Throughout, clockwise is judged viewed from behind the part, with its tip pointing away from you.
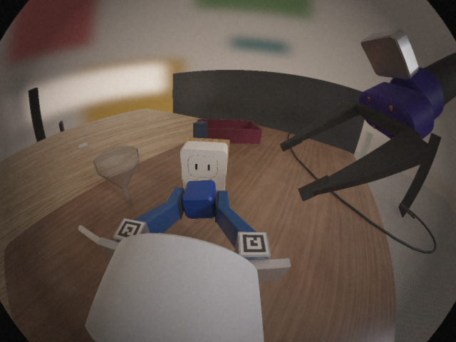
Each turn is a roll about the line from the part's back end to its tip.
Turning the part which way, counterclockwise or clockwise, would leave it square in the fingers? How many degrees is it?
clockwise, 8.4 degrees

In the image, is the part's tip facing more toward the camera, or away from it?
away

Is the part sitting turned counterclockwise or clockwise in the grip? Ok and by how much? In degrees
counterclockwise, 8.4 degrees
